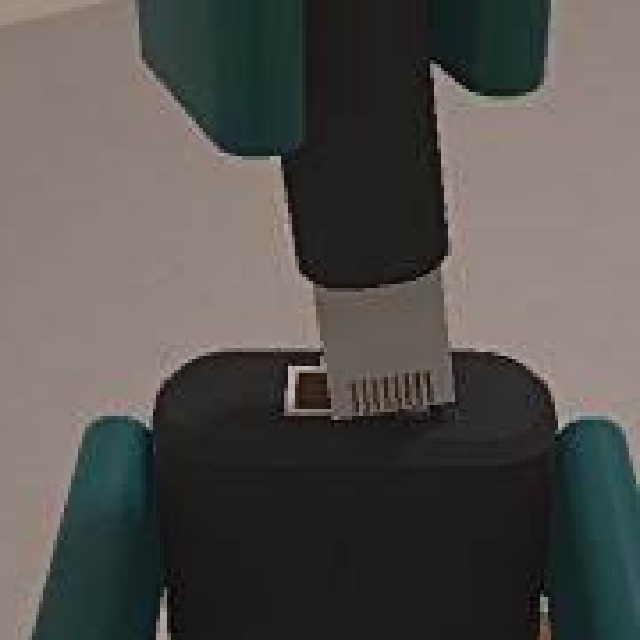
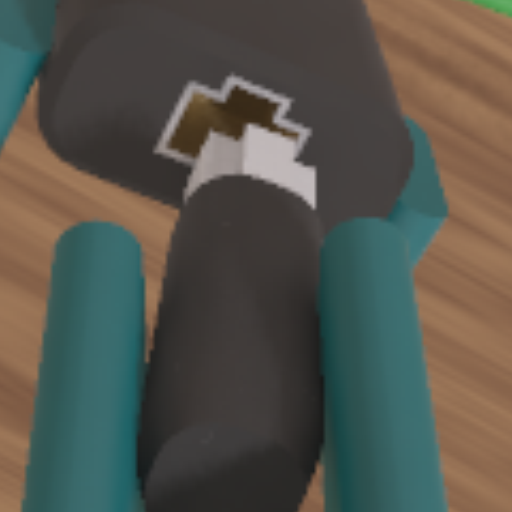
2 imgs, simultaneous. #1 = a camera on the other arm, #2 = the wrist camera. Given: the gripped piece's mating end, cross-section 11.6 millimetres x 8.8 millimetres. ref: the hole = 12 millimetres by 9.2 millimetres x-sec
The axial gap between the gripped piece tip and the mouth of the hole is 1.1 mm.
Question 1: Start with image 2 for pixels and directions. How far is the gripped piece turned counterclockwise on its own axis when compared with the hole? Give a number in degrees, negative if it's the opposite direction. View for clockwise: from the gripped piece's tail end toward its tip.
+5
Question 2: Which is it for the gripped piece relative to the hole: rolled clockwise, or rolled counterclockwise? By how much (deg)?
Counterclockwise, 5°
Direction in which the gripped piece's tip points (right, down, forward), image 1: [0.12, 0.85, 0.50]
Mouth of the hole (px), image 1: (356, 390)
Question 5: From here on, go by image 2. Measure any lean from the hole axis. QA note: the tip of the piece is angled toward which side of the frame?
Right
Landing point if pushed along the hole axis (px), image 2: (250, 171)
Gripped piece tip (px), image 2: (251, 176)
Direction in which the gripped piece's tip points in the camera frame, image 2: [0.03, -0.40, 0.92]
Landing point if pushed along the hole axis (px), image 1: (390, 404)
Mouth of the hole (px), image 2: (232, 140)
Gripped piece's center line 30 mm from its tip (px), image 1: (352, 98)
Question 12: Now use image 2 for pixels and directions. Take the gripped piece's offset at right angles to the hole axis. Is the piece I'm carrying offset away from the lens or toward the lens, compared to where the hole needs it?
It's offset away from the lens.
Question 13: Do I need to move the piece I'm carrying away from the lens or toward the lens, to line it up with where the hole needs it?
I need to move it toward the lens.
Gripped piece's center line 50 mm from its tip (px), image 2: (228, 445)
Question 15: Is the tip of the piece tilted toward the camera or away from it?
away
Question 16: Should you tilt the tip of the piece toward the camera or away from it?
toward
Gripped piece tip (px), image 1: (390, 394)
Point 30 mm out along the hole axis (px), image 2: (254, 294)
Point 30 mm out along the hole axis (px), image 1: (358, 98)
